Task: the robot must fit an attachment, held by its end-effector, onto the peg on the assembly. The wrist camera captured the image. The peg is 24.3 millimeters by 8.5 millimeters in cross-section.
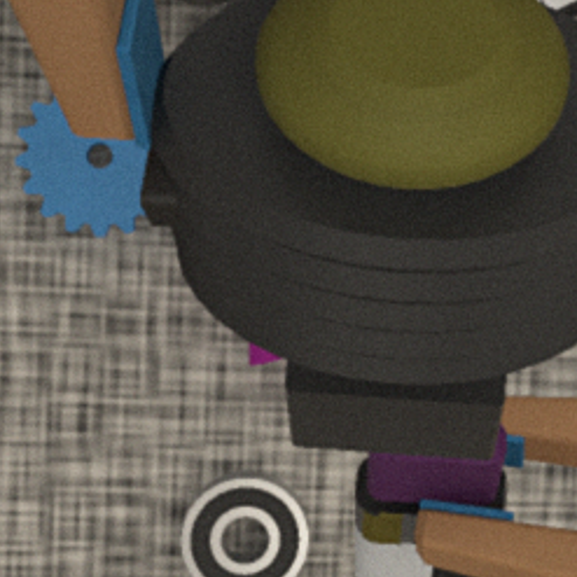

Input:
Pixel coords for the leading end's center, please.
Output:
(395,407)

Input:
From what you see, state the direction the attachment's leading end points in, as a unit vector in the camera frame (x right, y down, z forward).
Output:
[-0.08, 0.46, 0.88]

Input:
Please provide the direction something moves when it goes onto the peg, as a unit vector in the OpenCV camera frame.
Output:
[-0.09, 0.47, 0.88]

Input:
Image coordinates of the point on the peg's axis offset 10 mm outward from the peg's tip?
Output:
(441,411)

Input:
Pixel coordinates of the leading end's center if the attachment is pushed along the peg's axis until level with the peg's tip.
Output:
(392,459)

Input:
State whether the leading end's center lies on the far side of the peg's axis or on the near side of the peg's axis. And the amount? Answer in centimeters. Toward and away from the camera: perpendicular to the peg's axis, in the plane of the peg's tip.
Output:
near side, 0.53 cm

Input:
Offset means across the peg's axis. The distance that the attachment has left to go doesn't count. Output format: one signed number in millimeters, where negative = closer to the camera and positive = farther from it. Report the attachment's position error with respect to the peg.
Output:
-5.3

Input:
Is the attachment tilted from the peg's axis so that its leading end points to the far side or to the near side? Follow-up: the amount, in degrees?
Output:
far side, 1 degree

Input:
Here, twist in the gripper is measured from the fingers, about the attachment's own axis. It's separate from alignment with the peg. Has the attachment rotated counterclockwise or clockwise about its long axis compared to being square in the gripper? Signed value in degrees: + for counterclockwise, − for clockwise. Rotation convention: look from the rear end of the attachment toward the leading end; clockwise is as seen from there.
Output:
-1
